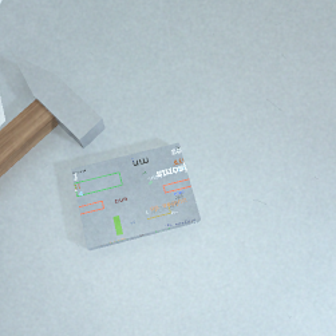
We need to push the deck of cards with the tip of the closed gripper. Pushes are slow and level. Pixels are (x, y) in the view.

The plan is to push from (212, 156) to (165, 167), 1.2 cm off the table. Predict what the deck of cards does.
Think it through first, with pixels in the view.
In the view, it goes mostly left.
The center of mass is at (135, 195).
The push's line passes above the center of mass.
Pushing left, above the center of mass, turns it counterclockwise.
Answer: It slides, and turns counterclockwise by about 5° (seen from above).
